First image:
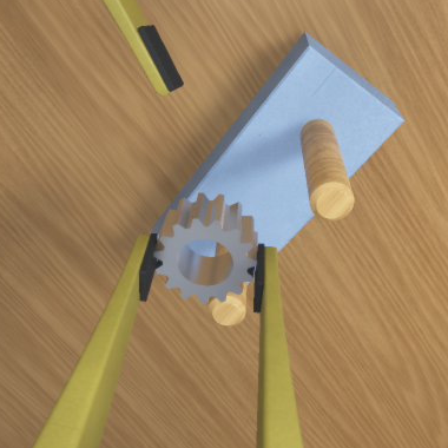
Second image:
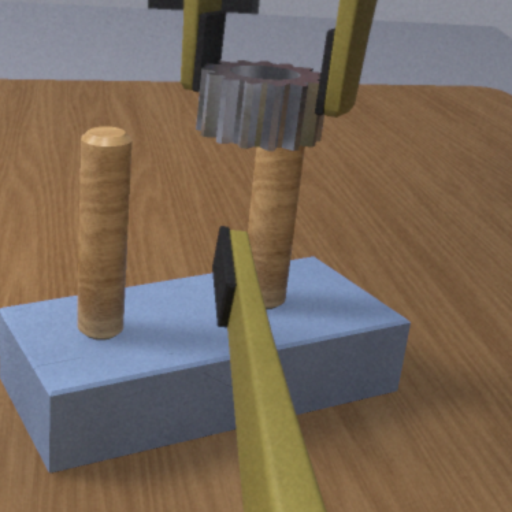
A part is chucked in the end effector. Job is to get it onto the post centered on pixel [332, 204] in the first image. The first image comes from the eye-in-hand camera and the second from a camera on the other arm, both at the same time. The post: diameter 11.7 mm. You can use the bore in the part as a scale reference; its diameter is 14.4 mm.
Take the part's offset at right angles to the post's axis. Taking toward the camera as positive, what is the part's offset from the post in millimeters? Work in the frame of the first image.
-6.5 mm
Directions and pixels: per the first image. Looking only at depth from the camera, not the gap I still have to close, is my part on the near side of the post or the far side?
It's on the far side.
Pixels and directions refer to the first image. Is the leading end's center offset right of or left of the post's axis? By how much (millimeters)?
32.8 mm left
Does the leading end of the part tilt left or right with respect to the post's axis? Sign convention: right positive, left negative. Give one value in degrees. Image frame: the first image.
+1
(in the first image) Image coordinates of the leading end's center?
[209, 235]
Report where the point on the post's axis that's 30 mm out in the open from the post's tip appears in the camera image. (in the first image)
[346, 268]
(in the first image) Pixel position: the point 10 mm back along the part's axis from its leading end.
[206, 256]
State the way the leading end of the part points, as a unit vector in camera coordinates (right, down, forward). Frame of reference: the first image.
[0.09, -0.54, 0.84]
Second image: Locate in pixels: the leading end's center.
[257, 133]
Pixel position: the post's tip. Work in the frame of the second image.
[106, 131]
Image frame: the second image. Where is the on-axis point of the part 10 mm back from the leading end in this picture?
[263, 87]
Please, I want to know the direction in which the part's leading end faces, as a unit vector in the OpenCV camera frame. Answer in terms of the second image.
[-0.04, 0.93, 0.36]
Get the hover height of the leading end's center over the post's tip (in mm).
3.5
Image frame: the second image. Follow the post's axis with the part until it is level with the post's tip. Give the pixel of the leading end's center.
[255, 148]
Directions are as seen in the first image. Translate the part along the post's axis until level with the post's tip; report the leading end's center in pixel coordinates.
[210, 228]
